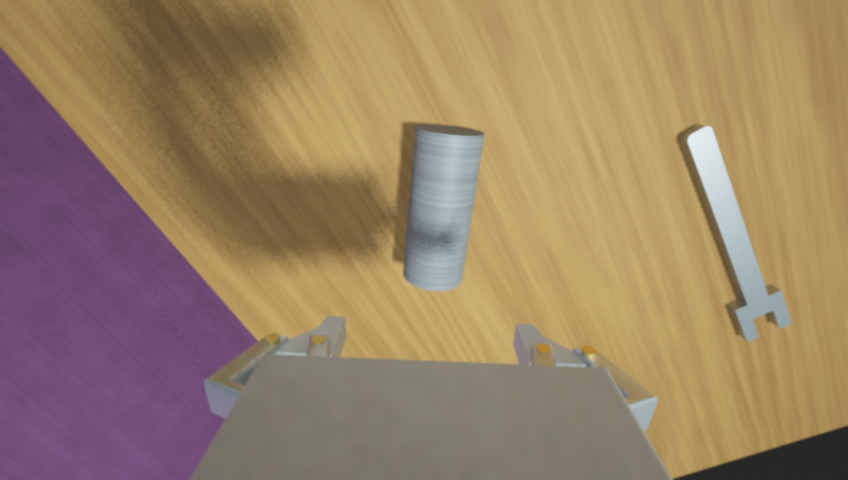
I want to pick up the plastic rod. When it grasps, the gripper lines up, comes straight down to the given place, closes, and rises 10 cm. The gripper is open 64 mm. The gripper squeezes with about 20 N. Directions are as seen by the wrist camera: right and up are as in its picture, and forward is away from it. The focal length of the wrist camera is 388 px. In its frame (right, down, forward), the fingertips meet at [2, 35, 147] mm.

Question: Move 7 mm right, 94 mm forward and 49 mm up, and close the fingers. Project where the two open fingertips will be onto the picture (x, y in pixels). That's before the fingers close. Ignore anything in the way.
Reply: [386, 214] and [489, 218]

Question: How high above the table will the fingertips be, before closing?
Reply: 35 mm

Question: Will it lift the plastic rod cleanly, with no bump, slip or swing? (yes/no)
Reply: no
